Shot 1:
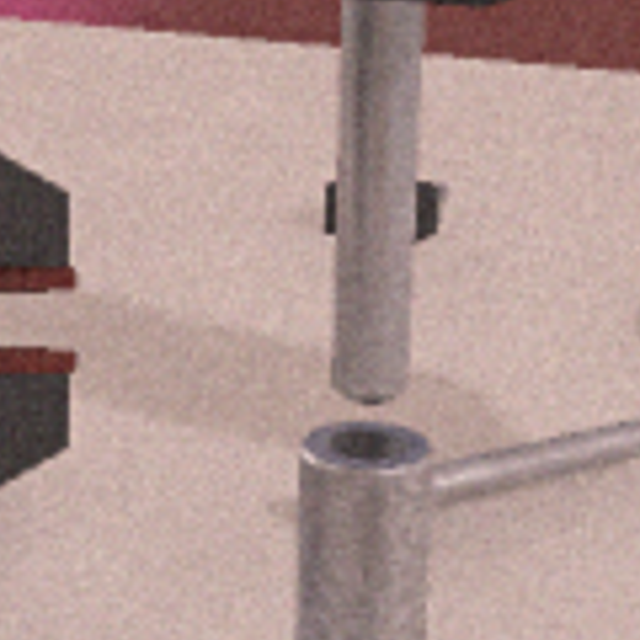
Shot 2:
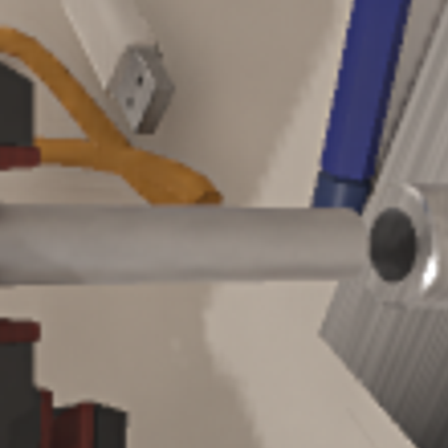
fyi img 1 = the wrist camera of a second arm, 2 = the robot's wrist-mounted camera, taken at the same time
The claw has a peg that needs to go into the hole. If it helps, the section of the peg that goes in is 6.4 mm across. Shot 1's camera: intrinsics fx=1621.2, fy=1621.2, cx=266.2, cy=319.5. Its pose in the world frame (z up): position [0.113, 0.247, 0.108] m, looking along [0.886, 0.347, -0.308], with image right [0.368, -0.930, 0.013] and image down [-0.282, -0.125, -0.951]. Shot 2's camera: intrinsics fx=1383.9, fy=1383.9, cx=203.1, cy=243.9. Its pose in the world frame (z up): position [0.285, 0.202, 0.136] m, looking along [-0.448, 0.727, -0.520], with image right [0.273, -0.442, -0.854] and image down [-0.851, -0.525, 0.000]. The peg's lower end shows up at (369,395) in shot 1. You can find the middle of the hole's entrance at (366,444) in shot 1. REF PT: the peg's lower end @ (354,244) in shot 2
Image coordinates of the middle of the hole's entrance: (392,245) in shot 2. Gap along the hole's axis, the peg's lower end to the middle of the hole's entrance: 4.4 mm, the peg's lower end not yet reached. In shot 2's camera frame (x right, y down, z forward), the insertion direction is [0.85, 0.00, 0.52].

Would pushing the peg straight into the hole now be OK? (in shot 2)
Yes. It's lined up and straight, so guide it straight in.

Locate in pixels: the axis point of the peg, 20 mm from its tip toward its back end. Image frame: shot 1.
(377,158)

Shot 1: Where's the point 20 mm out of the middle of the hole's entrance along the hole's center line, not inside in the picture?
(374,212)

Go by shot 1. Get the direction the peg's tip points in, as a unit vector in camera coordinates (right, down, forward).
[-0.01, 0.95, 0.31]

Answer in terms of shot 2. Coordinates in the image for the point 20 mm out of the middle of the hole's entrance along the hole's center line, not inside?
(203,245)

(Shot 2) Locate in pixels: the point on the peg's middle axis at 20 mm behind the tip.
(158,244)

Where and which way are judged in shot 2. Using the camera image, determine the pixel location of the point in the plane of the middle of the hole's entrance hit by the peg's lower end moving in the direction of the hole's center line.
(393,244)

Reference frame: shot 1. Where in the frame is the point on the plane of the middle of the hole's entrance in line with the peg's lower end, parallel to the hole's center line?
(367,444)
